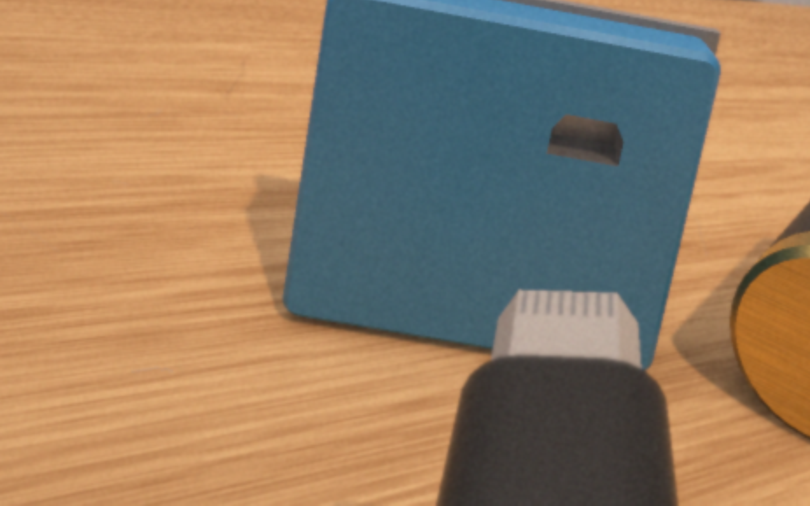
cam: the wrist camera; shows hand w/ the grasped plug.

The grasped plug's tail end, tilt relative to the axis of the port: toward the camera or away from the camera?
Away
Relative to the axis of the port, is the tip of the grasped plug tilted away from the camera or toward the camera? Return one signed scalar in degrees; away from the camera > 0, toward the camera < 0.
-4
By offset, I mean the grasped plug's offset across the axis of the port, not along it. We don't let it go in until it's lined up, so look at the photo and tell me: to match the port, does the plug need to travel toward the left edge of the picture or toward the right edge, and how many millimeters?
Toward the right edge, 5.1 mm
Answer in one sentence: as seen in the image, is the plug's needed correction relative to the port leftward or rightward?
Its needed correction is rightward.
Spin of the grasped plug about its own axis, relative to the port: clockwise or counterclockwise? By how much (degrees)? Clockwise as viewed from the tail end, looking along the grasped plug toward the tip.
11° counterclockwise
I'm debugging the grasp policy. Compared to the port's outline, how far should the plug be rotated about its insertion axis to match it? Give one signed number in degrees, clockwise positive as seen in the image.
11°
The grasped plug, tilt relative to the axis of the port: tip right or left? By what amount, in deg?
4° right
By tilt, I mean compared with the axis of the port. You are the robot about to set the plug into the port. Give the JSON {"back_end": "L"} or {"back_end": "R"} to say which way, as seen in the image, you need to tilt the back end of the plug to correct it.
{"back_end": "R"}
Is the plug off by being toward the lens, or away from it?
Toward the lens, 9.3 mm.
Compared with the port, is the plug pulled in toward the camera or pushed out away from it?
Pulled in
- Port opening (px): (586, 139)
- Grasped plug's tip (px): (567, 326)
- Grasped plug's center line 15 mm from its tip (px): (561, 439)
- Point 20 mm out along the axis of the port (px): (592, 180)
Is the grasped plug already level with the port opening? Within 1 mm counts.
No
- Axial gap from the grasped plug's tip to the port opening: 77.4 mm
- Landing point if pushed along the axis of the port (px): (557, 97)
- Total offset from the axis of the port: 10.6 mm
